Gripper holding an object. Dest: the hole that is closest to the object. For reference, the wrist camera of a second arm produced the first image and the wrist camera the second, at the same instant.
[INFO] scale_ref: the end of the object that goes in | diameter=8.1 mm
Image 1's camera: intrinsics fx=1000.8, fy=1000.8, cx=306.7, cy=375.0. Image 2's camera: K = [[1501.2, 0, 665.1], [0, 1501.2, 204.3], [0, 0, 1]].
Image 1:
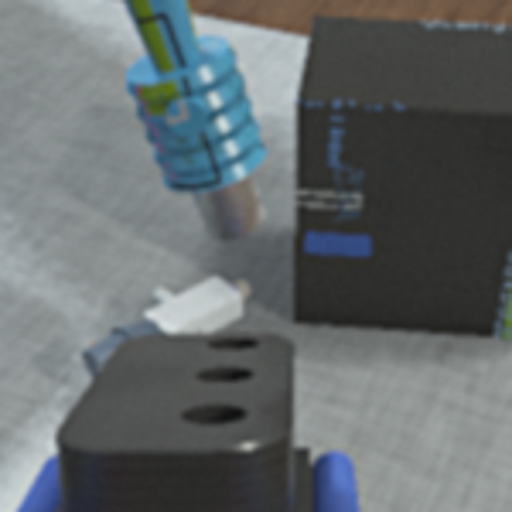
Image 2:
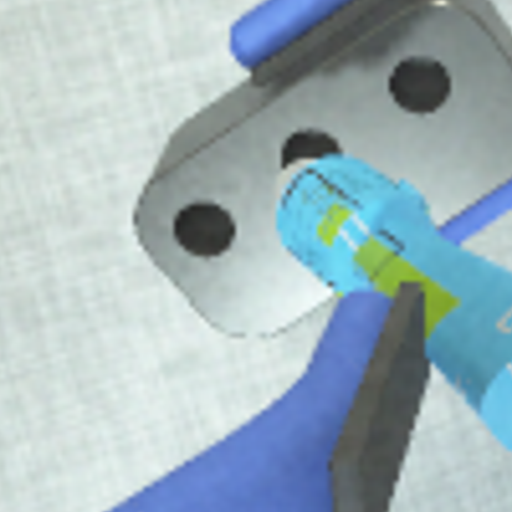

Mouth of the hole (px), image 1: (225, 374)
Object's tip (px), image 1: (236, 224)
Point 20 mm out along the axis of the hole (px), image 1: (220, 231)
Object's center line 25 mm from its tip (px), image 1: (172, 43)
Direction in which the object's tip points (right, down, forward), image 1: [0.26, 0.76, 0.60]
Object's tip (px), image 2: (303, 189)
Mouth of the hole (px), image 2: (311, 157)
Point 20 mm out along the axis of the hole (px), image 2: (300, 210)
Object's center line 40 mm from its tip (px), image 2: (456, 306)
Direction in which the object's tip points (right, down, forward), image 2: [-0.57, -0.31, 0.76]
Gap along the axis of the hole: 21.3 mm
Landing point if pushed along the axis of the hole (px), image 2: (315, 135)
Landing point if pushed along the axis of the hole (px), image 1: (240, 379)
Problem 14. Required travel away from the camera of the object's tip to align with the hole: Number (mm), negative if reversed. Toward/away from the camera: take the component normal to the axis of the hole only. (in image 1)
+2.5
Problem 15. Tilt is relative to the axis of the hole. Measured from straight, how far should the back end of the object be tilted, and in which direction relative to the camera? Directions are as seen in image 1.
21.2°, away from the camera
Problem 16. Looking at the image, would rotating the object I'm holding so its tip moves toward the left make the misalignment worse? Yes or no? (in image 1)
No
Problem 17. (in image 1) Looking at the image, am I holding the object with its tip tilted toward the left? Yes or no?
No
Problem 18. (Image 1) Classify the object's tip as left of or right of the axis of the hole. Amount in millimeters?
Right, 2.1 mm
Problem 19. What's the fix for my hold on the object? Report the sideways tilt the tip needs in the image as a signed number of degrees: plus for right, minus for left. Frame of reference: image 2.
25.6°
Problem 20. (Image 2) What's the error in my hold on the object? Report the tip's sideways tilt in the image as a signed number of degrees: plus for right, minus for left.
-25.6°
